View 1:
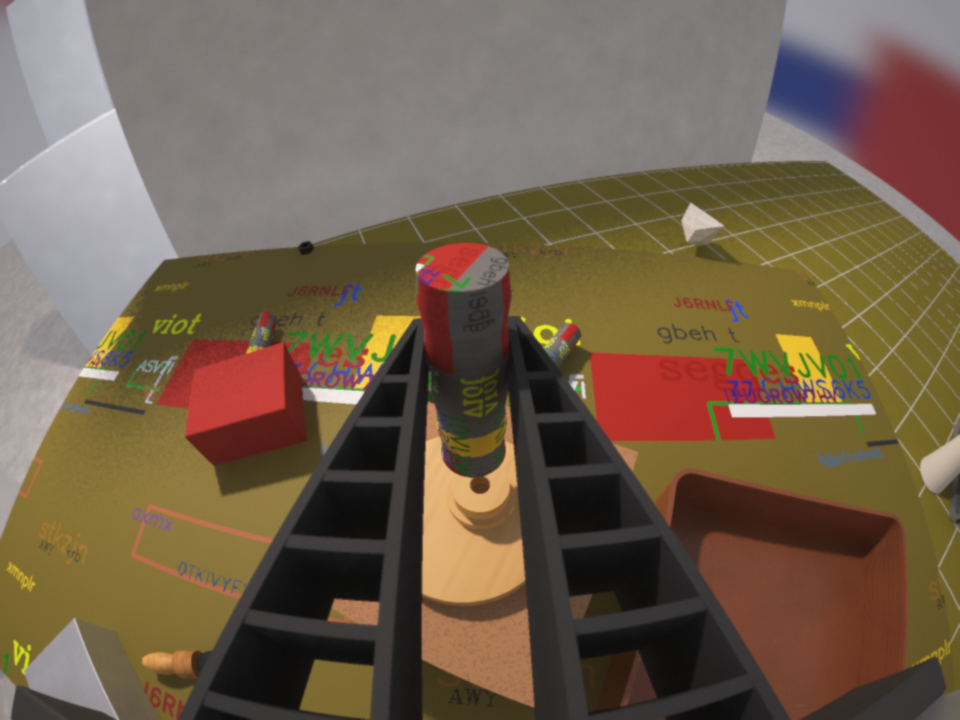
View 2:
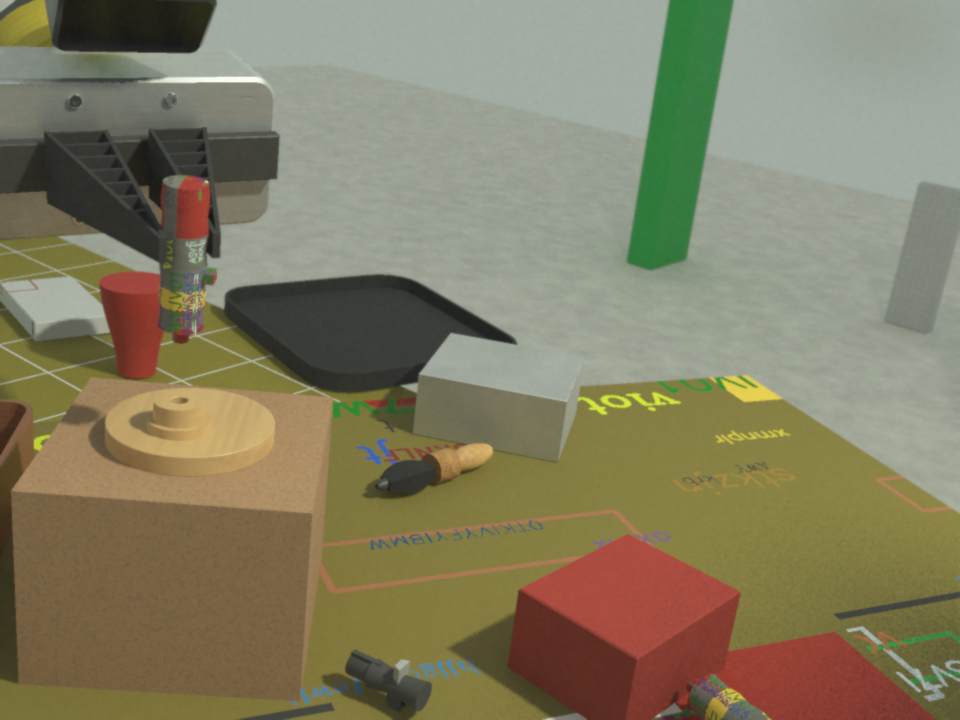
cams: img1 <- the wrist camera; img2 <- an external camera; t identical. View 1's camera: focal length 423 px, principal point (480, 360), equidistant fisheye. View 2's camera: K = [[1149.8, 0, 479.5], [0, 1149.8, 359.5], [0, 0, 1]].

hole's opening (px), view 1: (480, 484)
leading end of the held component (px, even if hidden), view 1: (474, 462)
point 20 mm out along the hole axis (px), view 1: (477, 452)
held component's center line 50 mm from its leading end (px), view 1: (463, 292)
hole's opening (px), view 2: (179, 400)
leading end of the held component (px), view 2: (180, 340)
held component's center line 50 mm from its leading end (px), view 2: (185, 197)
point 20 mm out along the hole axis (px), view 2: (180, 345)
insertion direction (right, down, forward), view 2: [-0.11, 0.93, 0.36]
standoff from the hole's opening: 20.4 mm
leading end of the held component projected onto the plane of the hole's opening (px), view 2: (179, 396)
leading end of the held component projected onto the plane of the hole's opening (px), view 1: (477, 494)
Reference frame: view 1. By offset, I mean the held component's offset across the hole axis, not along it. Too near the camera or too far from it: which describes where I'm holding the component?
Too near the camera.
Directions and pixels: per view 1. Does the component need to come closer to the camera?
No.
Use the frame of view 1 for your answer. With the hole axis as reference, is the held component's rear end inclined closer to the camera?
no
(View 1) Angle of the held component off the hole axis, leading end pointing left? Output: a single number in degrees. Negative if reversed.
1
